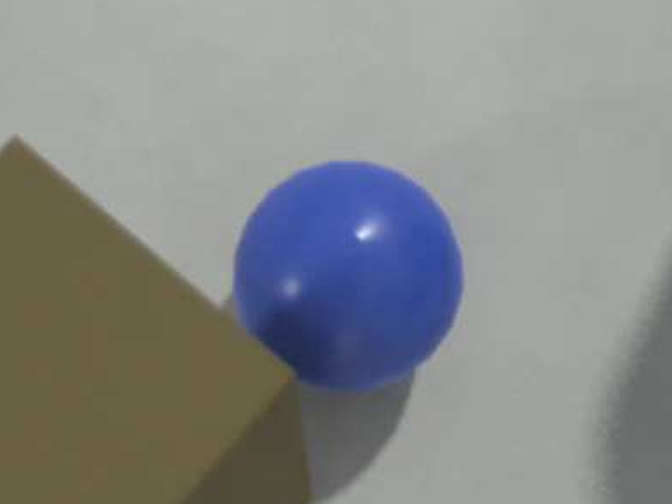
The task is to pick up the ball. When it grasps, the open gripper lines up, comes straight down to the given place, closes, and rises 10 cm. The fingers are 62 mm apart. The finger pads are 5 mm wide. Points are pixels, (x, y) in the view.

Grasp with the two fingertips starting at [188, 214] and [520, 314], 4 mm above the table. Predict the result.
It's held firmly, and lifts cleanly.
